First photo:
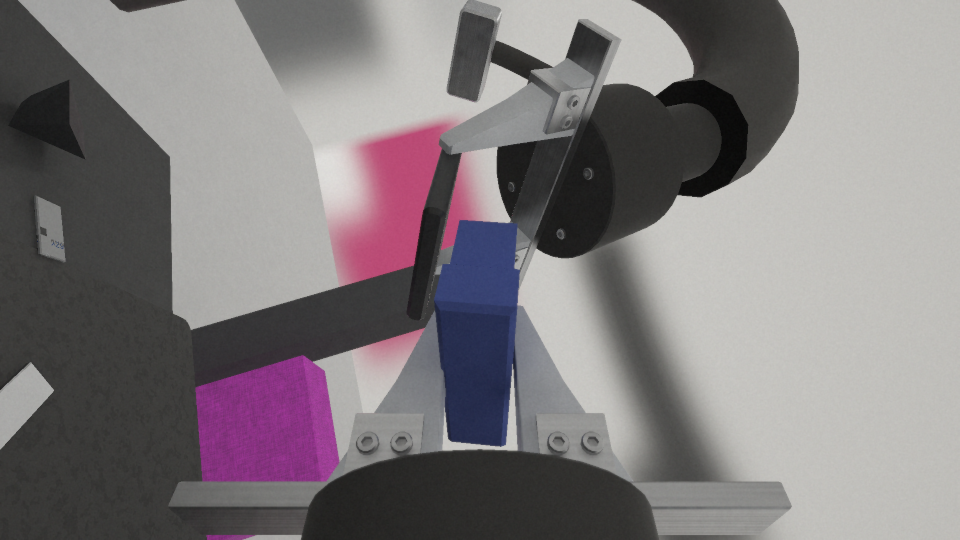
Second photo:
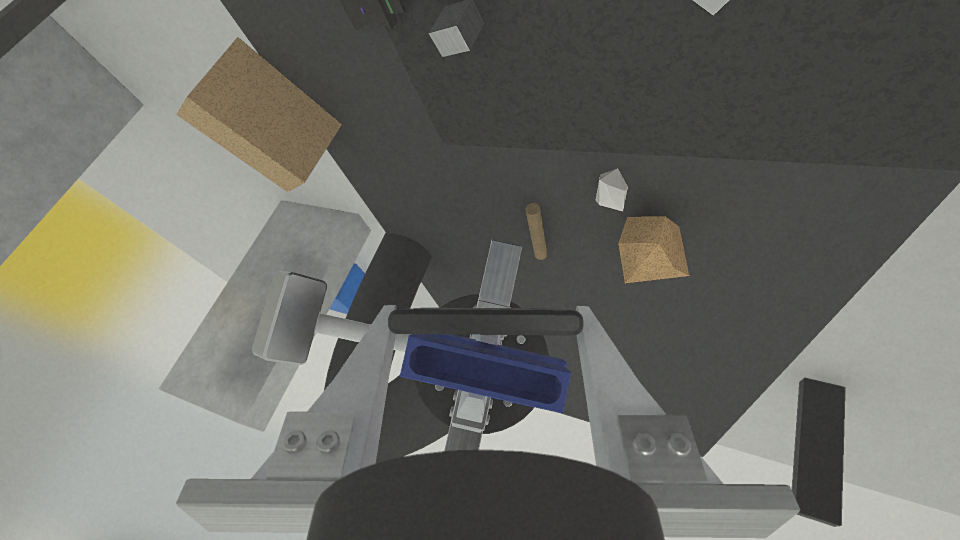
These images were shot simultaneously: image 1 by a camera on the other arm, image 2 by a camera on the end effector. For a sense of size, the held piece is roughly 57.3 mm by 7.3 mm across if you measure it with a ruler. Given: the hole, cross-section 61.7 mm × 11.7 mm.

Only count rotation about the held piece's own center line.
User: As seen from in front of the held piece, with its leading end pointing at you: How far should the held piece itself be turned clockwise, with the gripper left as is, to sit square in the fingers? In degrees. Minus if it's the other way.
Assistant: 0
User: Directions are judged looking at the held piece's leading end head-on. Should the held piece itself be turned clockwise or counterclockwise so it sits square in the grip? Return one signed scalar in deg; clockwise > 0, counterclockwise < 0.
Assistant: 0
